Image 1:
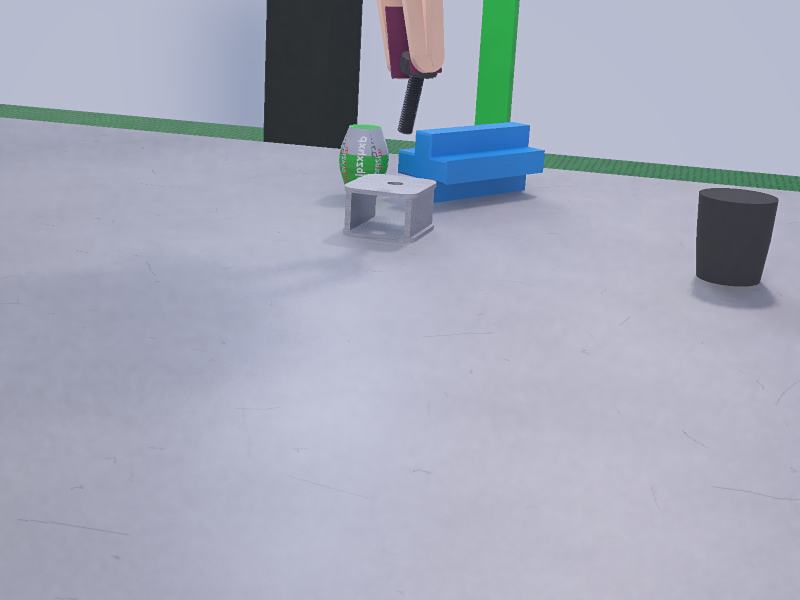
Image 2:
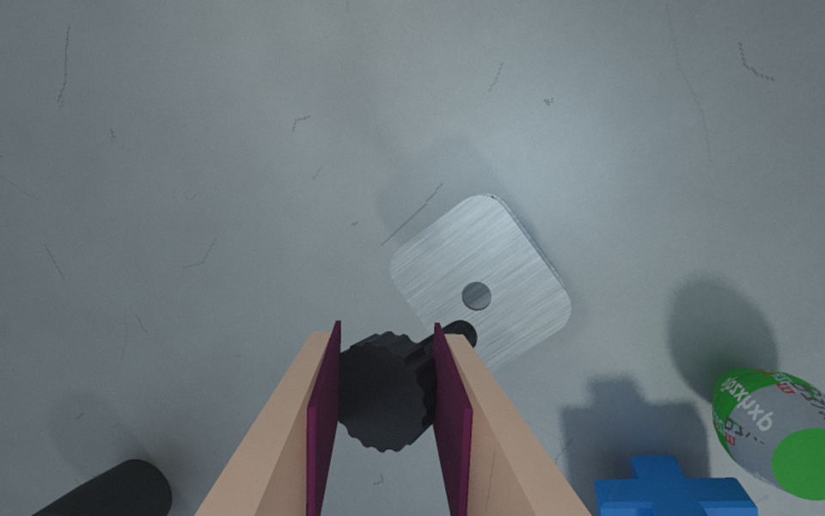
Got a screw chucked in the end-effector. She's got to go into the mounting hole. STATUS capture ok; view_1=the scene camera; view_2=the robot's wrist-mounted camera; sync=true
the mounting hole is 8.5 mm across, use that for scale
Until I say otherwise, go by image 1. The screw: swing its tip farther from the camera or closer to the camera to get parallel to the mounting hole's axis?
Closer
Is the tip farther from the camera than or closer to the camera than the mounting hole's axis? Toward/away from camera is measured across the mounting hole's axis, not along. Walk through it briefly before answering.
Image 1: tip at (404, 131), mounting hole at (395, 183)
Image 2: tip at (462, 335), mounting hole at (476, 296)
Let g be the gap along the axis, d the offset away from image 1's camera, and s the offset to the right in image 1
s ≈ 3.4 mm
In image 1 it looks 26.2 mm out along the axis: 0.98 g + 0.19 d = 26.2
In image 2 it looks 0.2 mm across the axis (right is positive): 0.96 d - 0.27 s = 0.2
Solving: g = 26.5 mm, d = 1.2 mm
So: Farther
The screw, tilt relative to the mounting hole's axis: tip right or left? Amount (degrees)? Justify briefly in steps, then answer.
Tip at (404, 131)
30 mm back along its center line: (417, 75)
If it were straight, that would be at (408, 71)
The difference has a component of 9.0 px right
At about 2.03 px/mm, that's 9.0 / 2.03 = 4.4 mm
Its back end leans asin(4.4 / 30) = 8° that way, so its tip points left
So: Left, 8°
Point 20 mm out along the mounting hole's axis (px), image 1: (397, 144)
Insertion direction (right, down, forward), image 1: [-0.05, 0.96, 0.28]
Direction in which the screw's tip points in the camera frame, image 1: [-0.20, 0.86, 0.48]
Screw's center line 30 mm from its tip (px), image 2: (400, 379)
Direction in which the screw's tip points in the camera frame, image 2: [0.46, -0.13, 0.88]
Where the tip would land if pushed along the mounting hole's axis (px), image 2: (472, 307)
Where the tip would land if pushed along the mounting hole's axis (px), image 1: (402, 183)
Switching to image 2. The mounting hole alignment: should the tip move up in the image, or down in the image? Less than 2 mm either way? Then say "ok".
Up
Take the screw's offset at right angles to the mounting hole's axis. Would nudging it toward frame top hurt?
No
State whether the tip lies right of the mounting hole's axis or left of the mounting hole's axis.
Left
